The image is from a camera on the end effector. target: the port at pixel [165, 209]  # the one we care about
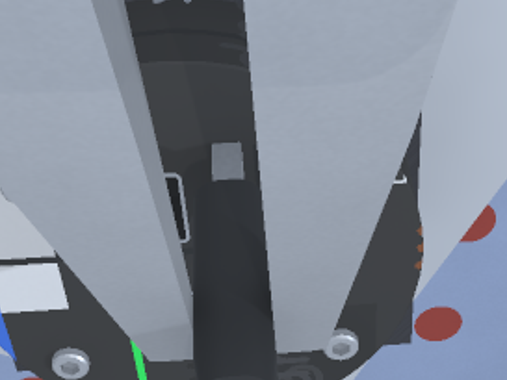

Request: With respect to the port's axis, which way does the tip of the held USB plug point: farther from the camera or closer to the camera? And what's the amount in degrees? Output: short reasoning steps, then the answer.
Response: Tip at (229, 174)
30 mm back along its center line: (234, 303)
If it were straight, that would be at (233, 303)
The difference has a component of 0.1 px closer to the camera
At about 5.37 px/mm, that's 0.1 / 5.37 = 0.0 mm
Its back end leans asin(0.0 / 30) = 0° that way
Final answer: 0 degrees
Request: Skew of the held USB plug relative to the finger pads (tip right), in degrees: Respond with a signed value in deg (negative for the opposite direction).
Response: 0
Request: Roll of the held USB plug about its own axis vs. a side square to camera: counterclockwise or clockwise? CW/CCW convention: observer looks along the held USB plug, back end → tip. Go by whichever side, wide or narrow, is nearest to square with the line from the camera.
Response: counterclockwise
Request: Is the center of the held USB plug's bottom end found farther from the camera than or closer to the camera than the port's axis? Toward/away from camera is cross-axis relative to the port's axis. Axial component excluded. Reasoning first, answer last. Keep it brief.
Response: Tip at (229, 174), port at (165, 209)
Gap along the axis ≈ 0.2 mm
Pushed straight in, it lands at (229, 173)
Its miss has a component of 37.9 px closer to the camera
Scale that way ≈ 5.13 px/mm
Offset = 37.9 / 5.13 = 7.4 mm
Final answer: closer
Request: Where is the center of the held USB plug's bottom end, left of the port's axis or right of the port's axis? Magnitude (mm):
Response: right, 10.0 mm
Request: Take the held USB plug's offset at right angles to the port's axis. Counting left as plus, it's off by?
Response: -10.0 mm
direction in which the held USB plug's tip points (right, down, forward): [-0.11, -0.72, 0.68]
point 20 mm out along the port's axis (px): (162, 293)
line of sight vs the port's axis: 38 degrees
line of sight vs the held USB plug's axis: 36 degrees
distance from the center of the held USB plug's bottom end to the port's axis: 12.4 mm
